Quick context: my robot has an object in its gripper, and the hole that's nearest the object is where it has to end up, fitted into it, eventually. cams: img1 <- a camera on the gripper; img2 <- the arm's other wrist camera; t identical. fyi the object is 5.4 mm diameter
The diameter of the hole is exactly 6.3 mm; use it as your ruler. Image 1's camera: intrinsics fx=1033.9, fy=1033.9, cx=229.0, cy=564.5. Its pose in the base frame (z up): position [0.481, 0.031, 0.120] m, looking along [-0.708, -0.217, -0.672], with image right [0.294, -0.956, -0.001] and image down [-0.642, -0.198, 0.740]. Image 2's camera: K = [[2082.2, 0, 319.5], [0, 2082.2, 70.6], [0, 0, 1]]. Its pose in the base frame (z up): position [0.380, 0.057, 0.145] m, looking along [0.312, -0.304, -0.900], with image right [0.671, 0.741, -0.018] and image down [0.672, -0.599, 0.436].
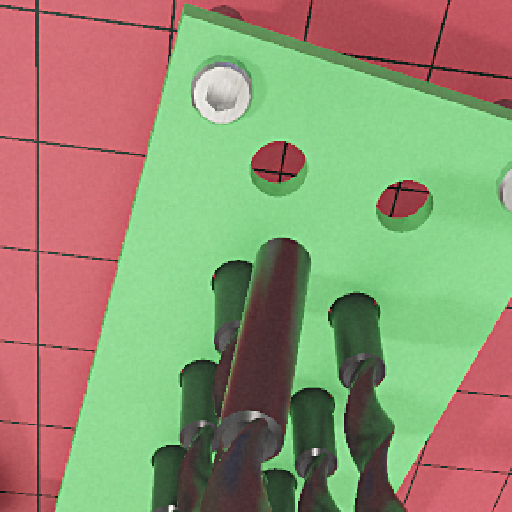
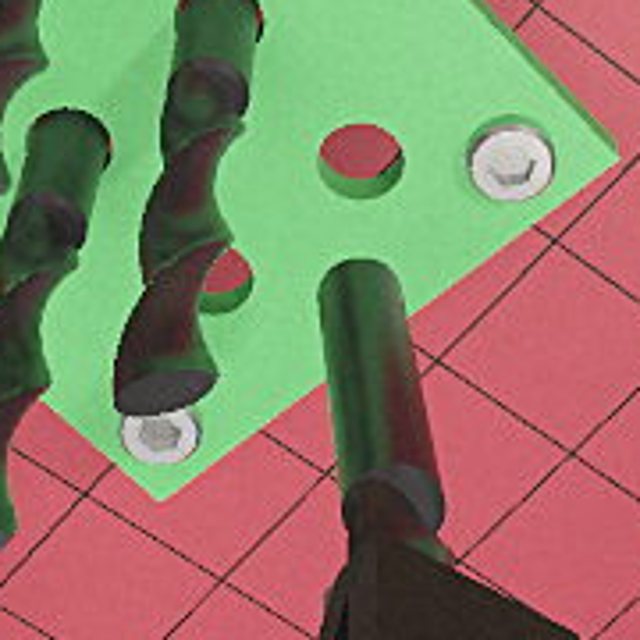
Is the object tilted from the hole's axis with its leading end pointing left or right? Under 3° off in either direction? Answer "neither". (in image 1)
right
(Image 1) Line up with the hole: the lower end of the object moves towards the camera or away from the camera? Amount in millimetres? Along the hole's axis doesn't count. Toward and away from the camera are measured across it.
towards, 0.2 mm
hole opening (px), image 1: (278, 169)
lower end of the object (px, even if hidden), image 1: (283, 260)
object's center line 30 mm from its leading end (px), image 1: (244, 471)
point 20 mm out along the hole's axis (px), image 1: (285, 272)
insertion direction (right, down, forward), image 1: [0.00, -0.74, 0.67]
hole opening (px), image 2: (360, 161)
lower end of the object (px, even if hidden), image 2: (359, 292)
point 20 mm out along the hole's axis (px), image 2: (360, 314)
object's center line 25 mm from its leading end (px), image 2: (392, 499)
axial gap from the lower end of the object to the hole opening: 17.6 mm
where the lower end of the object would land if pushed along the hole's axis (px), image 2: (359, 160)
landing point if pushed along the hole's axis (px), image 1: (278, 170)
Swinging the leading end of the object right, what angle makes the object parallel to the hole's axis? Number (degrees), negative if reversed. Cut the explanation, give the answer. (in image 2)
3.9
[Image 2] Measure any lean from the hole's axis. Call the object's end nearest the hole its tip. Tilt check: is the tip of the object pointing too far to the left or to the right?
left
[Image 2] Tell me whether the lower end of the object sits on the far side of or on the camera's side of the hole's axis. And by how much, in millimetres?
camera's side, 0.1 mm
